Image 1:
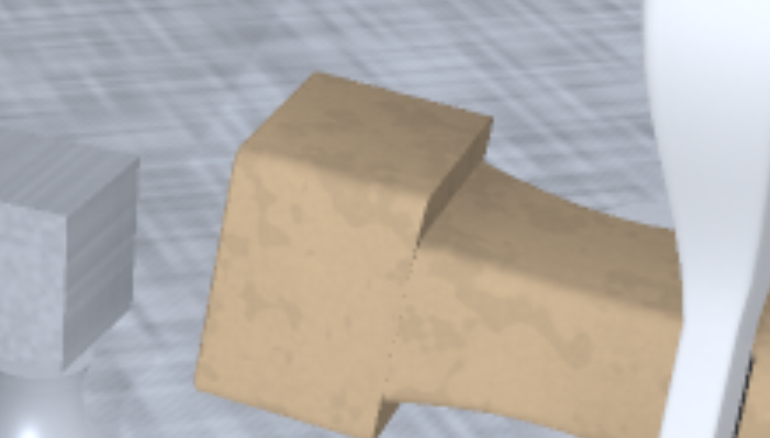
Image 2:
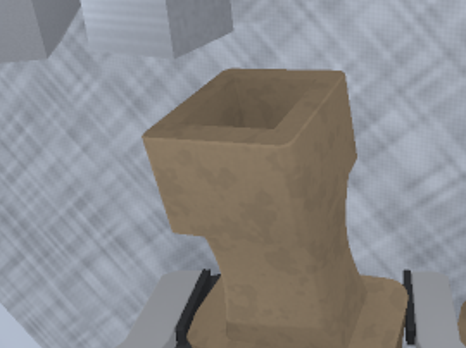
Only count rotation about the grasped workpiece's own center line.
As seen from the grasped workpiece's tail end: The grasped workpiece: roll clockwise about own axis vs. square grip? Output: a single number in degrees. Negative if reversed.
-15.8
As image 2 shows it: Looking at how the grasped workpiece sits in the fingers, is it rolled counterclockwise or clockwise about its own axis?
clockwise
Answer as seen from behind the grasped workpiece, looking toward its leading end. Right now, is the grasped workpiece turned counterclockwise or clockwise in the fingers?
counterclockwise
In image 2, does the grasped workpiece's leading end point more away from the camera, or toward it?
toward
